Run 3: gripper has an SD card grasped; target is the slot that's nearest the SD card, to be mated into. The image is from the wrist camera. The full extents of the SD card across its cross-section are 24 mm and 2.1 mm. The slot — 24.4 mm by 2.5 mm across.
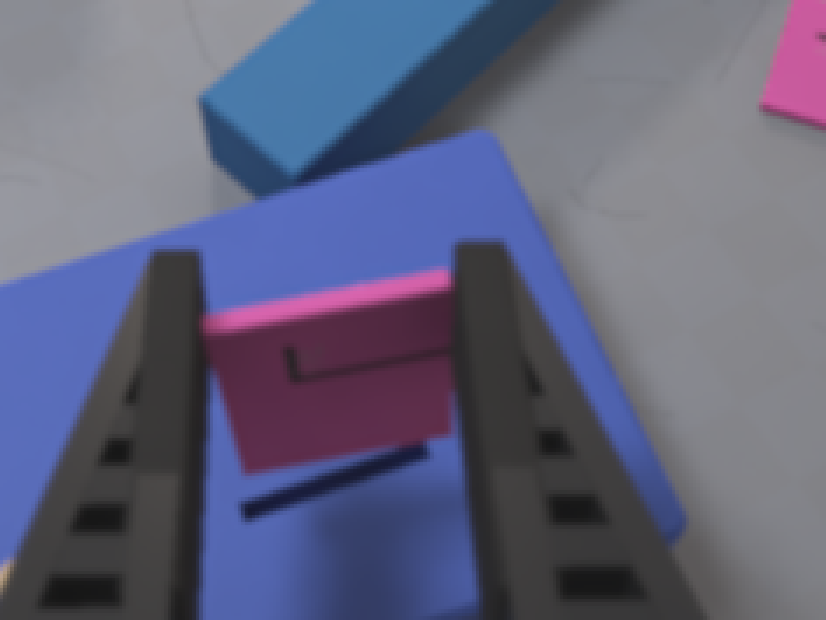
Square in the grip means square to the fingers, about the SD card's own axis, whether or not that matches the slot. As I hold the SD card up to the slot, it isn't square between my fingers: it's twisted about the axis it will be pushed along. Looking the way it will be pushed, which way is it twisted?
Counterclockwise
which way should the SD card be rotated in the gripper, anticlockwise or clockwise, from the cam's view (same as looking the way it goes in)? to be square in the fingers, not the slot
clockwise
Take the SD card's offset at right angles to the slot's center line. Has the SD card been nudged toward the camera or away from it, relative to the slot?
Toward it
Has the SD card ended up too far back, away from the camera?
No
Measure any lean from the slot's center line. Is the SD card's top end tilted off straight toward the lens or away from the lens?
Away from the lens, 7 degrees.
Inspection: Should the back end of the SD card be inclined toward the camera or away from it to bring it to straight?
The back end should be inclined 7° toward the camera.
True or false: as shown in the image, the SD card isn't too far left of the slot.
True
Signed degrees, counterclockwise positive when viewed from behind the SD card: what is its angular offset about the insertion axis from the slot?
-8
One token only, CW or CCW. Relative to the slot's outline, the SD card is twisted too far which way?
CW
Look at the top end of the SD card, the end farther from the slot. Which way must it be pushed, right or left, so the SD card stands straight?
Right
